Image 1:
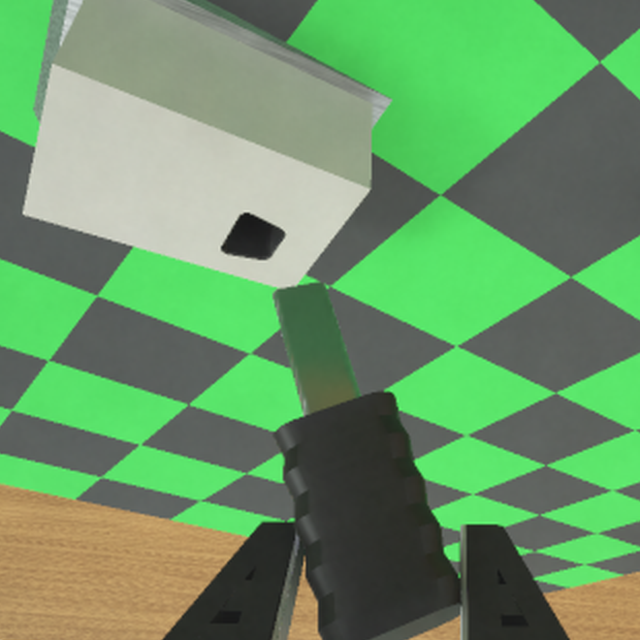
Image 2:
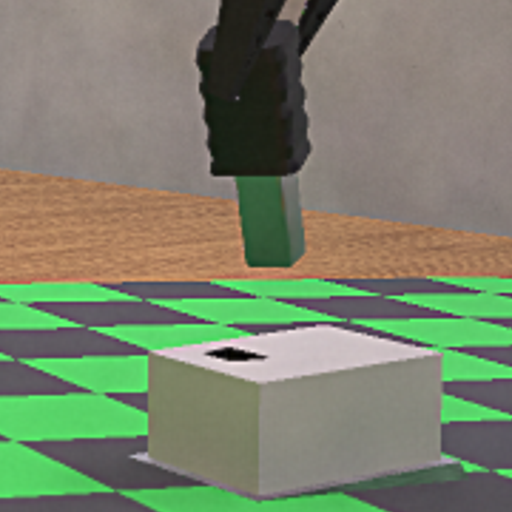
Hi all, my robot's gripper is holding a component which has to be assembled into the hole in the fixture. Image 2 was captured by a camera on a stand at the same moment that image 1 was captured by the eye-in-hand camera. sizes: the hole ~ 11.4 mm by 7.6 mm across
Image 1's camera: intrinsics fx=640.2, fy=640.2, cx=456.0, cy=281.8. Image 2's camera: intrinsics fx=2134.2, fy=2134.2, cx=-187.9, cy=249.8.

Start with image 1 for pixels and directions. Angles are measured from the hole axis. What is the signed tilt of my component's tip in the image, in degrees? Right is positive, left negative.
-17°
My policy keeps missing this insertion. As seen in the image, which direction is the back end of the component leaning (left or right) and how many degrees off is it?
Right, 17 degrees
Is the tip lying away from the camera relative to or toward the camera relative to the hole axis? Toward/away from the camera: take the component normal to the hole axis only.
Toward
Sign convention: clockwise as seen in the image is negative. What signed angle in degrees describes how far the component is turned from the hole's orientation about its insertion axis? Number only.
35
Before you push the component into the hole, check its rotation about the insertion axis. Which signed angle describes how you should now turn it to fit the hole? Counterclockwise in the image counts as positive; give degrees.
-35°
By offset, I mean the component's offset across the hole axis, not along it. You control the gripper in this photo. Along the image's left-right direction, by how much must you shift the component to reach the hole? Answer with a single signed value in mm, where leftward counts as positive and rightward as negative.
+8.4 mm
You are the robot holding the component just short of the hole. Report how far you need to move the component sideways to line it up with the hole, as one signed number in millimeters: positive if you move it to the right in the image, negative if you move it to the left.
-8.4 mm
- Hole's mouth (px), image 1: (254, 239)
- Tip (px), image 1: (304, 303)
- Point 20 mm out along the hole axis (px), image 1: (238, 342)
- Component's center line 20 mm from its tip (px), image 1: (343, 435)
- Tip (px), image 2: (273, 259)
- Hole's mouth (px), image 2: (233, 354)
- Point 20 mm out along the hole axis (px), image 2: (234, 249)
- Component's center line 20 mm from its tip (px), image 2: (260, 157)
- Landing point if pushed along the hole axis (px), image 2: (271, 372)
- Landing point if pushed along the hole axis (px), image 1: (314, 193)
